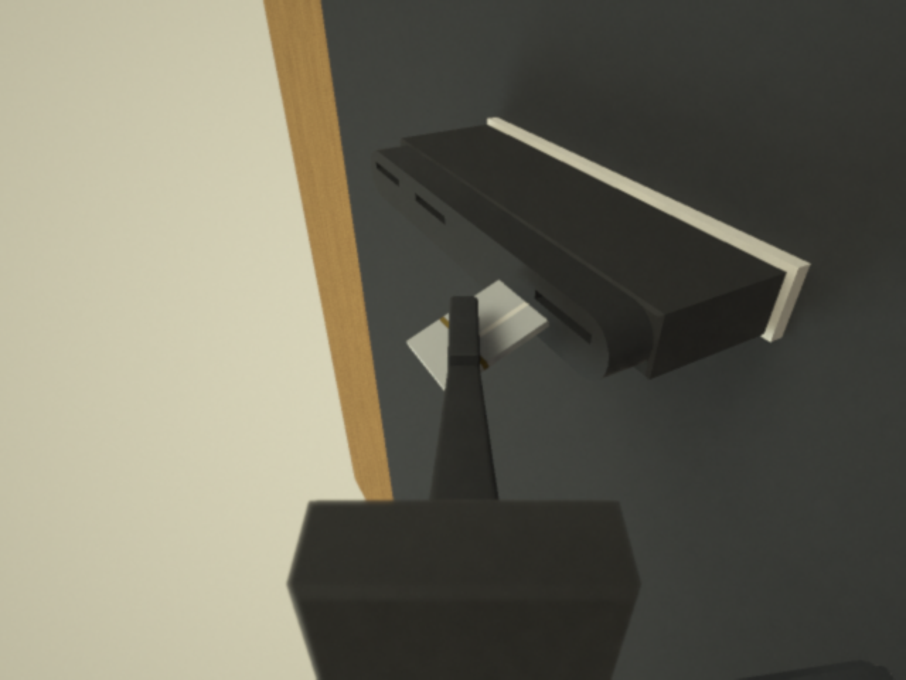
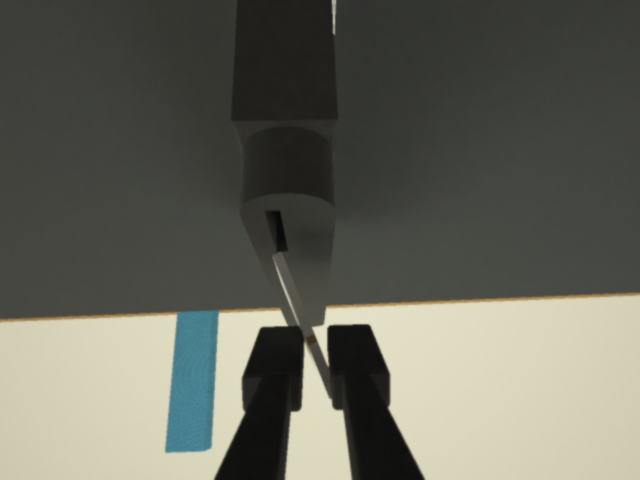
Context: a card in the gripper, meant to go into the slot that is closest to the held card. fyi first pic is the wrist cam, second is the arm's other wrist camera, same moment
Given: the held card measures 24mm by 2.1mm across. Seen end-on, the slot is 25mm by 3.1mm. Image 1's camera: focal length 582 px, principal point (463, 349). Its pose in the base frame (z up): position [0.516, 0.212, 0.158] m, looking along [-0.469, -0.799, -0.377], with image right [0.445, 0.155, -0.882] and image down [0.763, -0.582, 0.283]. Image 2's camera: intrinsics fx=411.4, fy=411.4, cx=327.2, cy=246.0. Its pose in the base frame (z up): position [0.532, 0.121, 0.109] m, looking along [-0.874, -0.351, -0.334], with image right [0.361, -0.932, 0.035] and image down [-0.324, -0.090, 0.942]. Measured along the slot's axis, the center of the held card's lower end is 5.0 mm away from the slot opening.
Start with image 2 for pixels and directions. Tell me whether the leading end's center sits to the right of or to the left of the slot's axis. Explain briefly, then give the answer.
Leading end at (281, 268), slot at (277, 233)
Gap along the axis ≈ 5.0 mm
Pushed straight in, it lands at (281, 249)
Its miss has a component of 3.4 px right
Scale that way ≈ 4.27 px/mm
Offset = 3.4 / 4.27 = 0.8 mm
=> right
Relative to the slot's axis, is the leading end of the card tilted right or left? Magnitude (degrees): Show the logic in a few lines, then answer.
Leading end at (281, 268)
30 mm back along its center line: (329, 388)
If it were straight, that would be at (280, 400)
The difference has a component of 48.2 px right
At about 4.54 px/mm, that's 48.2 / 4.54 = 10.6 mm
Its back end leans asin(10.6 / 30) = 21° that way, so its leading end points left
=> 21° left
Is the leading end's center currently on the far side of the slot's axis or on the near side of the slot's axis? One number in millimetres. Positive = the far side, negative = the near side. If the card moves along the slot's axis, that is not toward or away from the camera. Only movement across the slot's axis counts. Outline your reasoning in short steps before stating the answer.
Image 2: leading end at (281, 268), slot at (277, 233)
Image 1: leading end at (523, 301), slot at (561, 315)
Let g be the gap along the axis, d the offset away from image 2's camera, and s the offset to the right in image 2
s ≈ 0.8 mm
In image 2 it looks 8.5 mm out along the axis: 0.93 g + 0.36 d = 8.5
In image 1 it looks -6.9 mm across the axis (down is positive): -0.7 d + 0.71 s = -6.9
Solving: g = 5.0 mm, d = 10.7 mm
=> 10.7
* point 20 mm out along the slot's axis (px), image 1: (495, 336)
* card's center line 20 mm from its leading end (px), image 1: (463, 342)
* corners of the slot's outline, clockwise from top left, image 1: (535, 289), (591, 334), (590, 345), (534, 298)
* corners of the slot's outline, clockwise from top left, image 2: (264, 210), (280, 210), (288, 251), (276, 251)
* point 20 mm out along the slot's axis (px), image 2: (277, 323)
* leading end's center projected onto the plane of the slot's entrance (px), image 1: (538, 296)
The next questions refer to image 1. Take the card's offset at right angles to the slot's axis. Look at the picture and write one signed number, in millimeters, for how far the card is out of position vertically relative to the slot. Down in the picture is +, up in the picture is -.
-6.6 mm
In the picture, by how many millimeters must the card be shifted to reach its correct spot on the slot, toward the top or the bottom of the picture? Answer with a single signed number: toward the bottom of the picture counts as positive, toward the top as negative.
+6.6 mm
